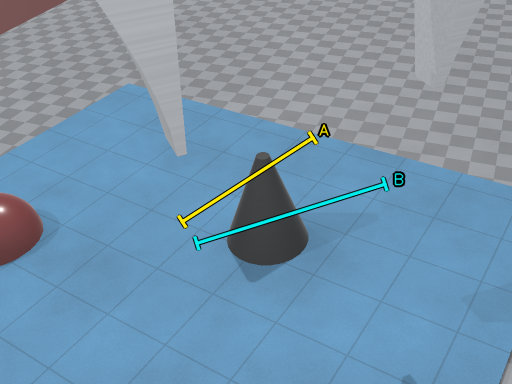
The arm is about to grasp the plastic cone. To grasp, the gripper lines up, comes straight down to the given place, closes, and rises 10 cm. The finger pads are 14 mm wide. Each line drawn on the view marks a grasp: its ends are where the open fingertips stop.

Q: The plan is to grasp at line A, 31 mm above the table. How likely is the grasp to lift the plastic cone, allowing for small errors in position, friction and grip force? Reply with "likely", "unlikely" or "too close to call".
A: unlikely
